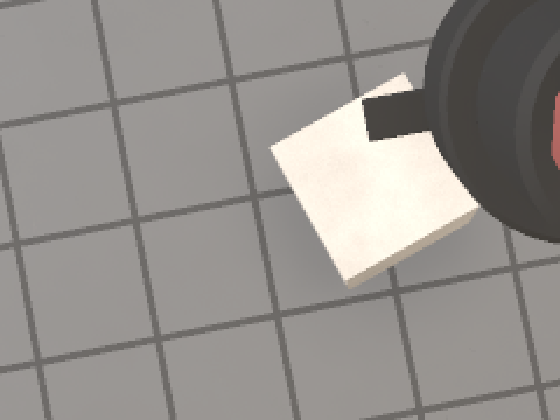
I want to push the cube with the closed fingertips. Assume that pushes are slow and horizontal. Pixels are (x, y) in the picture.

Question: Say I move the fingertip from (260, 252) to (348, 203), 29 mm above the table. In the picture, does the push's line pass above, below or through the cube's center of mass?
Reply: Through it

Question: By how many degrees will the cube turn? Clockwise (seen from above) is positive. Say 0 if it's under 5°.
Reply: 0
